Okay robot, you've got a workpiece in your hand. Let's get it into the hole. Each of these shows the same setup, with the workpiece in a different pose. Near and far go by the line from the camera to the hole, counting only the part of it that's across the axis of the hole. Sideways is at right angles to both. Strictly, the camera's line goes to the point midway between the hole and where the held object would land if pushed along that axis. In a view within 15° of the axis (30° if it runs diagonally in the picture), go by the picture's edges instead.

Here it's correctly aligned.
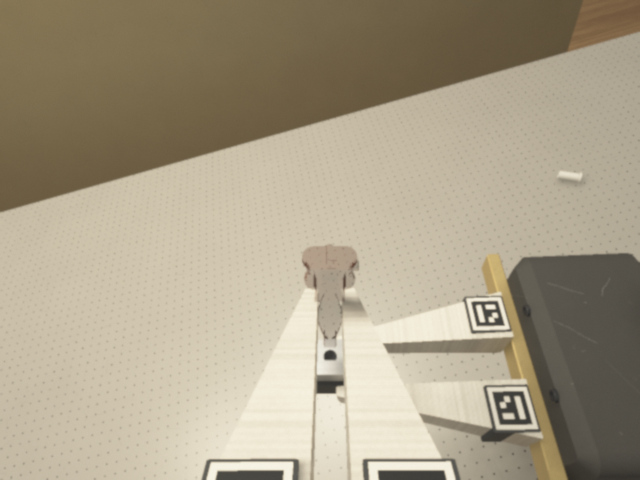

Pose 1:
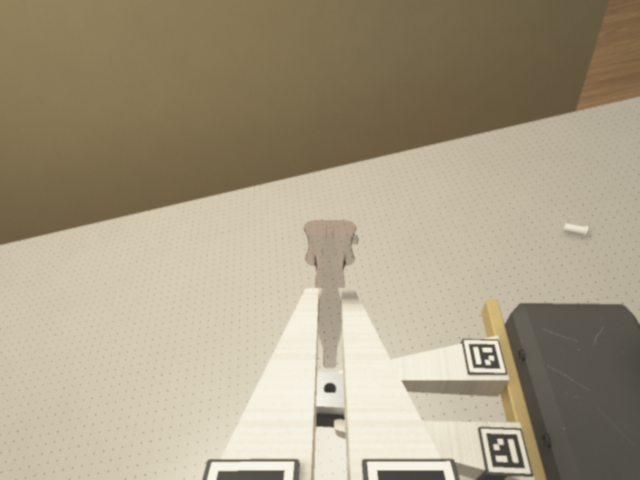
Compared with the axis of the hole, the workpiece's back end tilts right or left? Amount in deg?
0°
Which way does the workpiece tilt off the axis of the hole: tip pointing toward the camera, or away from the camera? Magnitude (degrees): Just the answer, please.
toward, 11°
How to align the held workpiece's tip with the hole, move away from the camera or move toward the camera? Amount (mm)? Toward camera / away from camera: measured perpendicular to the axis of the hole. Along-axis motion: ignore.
away, 3.2 mm
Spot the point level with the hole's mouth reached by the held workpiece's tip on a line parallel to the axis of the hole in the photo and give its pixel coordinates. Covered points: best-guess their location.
(329, 396)
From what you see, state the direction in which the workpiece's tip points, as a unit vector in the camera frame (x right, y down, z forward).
[0.00, 0.81, 0.59]

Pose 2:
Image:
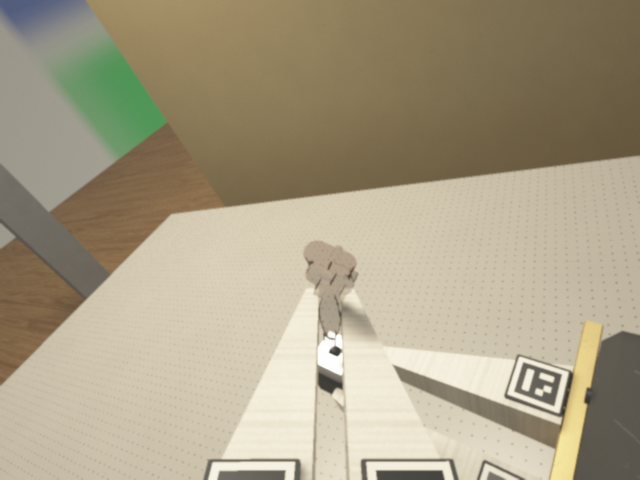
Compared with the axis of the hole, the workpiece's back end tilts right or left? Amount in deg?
right, 8°
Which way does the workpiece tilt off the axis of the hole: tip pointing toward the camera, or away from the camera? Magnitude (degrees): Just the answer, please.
away, 16°
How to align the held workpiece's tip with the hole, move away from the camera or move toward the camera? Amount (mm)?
away, 1.5 mm
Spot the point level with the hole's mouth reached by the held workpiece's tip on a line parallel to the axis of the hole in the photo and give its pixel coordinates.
(334, 355)
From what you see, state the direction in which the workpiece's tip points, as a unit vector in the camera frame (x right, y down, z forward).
[0.01, 0.59, 0.81]

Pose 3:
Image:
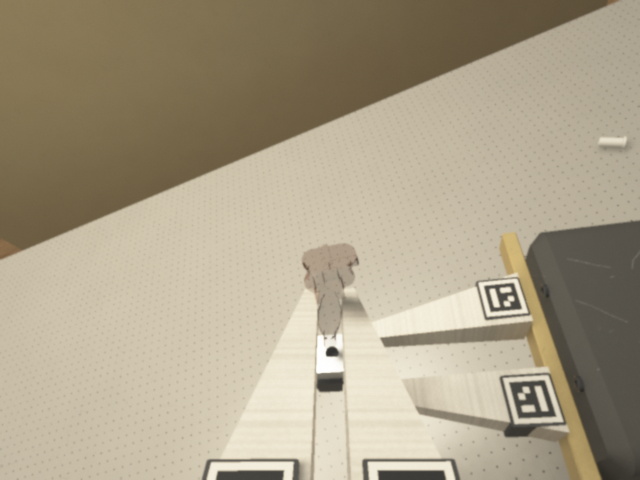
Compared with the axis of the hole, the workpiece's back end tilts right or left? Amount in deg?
right, 8°
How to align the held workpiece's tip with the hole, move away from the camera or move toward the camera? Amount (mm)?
toward, 1.0 mm
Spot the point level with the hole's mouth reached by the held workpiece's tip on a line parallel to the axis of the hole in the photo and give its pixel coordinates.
(332, 350)
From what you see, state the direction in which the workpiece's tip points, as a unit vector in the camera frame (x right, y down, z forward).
[0.01, 0.59, 0.81]

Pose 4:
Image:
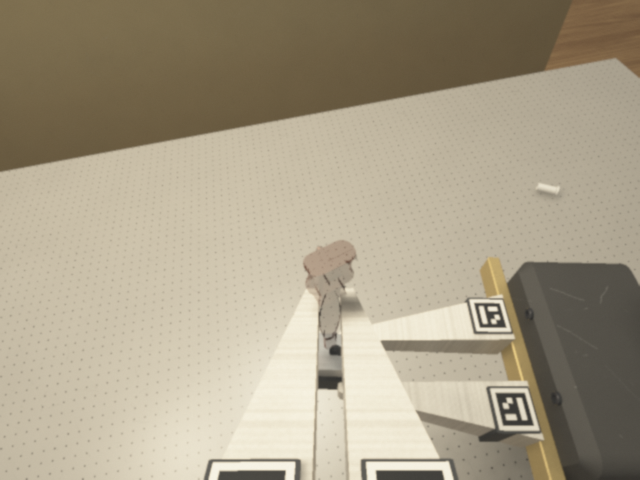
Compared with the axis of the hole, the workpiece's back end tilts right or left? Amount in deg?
left, 6°
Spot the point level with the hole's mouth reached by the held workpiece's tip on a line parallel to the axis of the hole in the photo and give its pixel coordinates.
(328, 350)
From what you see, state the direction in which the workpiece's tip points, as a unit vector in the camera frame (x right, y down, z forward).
[0.01, 0.59, 0.81]

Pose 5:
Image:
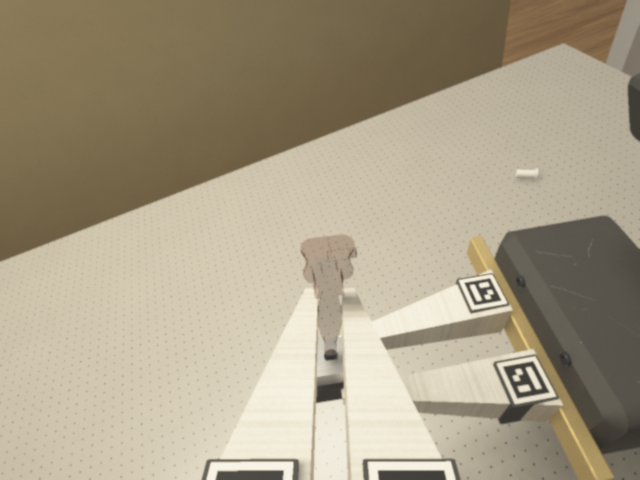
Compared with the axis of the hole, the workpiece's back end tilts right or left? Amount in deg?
0°
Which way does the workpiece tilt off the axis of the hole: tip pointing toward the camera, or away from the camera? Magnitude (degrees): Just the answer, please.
0°
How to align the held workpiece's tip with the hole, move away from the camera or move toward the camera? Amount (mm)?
0.0 mm
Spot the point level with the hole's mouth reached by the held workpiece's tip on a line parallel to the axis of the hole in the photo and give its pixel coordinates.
(330, 355)
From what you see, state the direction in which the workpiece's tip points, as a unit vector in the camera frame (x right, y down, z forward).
[0.02, 0.67, 0.74]

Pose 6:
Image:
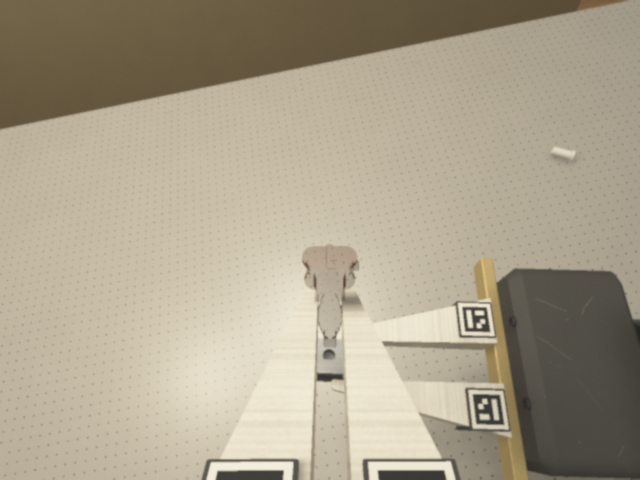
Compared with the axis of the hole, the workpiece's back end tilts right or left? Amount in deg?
left, 5°
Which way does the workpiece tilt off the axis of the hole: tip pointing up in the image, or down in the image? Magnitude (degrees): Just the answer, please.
down, 11°
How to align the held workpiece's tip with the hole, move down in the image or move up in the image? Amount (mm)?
down, 0.3 mm
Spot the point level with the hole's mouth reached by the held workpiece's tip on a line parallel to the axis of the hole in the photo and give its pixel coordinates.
(325, 354)
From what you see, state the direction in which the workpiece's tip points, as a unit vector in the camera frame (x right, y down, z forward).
[0.01, 0.59, 0.81]

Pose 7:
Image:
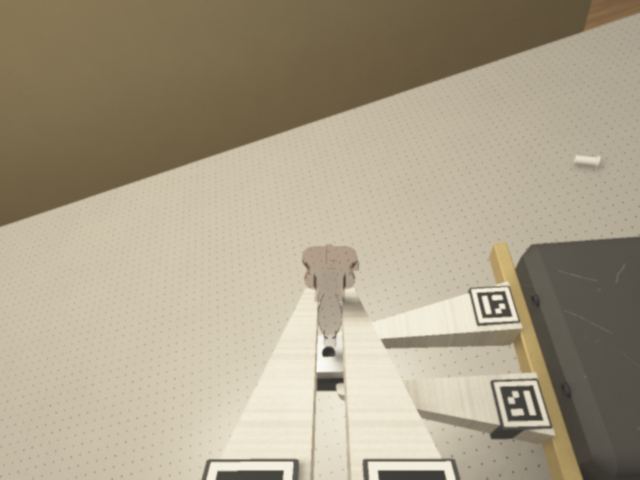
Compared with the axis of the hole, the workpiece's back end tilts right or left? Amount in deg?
right, 3°
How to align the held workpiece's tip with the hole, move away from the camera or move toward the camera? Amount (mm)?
toward, 0.5 mm
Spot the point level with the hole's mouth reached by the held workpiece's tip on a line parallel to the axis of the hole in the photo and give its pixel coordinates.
(331, 351)
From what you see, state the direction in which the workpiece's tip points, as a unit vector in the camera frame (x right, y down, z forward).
[0.01, 0.59, 0.81]
